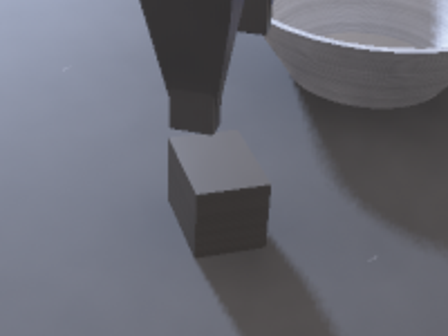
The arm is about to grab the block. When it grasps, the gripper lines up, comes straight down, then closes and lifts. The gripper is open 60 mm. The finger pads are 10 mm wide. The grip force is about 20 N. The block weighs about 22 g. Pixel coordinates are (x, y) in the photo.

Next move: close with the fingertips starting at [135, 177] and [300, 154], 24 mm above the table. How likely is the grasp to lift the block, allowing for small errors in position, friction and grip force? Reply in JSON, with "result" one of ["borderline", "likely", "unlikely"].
{"result": "borderline"}
